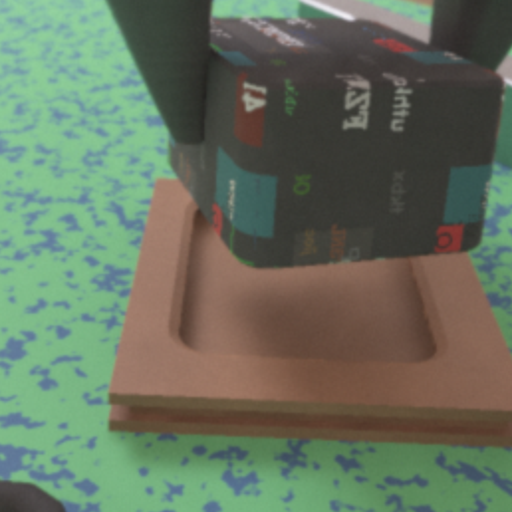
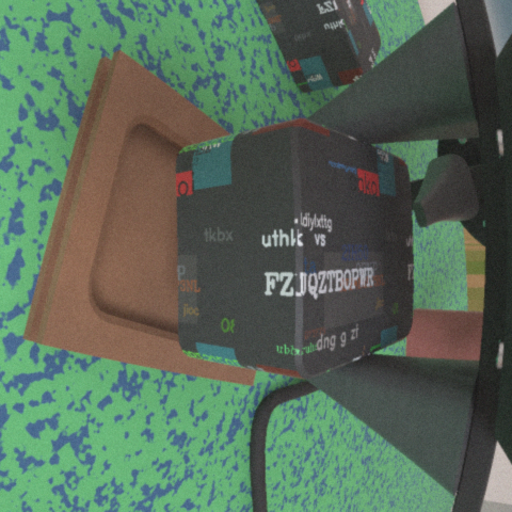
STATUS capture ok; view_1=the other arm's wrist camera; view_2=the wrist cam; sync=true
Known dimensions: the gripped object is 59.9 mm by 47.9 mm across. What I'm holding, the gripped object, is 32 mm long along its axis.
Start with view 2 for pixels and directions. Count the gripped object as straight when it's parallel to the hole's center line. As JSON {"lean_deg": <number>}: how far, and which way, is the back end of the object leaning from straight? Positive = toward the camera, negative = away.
{"lean_deg": 6}
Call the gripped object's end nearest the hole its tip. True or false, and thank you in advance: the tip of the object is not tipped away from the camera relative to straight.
False
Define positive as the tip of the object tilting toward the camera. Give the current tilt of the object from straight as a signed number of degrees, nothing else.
-6
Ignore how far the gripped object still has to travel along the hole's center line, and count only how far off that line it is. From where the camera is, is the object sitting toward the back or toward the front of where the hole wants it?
back
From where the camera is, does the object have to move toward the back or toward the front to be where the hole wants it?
front
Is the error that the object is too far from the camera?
Yes
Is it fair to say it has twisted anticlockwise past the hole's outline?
Yes
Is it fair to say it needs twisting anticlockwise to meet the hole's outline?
No
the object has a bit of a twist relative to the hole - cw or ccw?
ccw
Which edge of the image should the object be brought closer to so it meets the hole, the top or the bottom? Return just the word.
top
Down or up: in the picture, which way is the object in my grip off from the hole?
down
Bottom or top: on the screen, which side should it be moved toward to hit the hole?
top
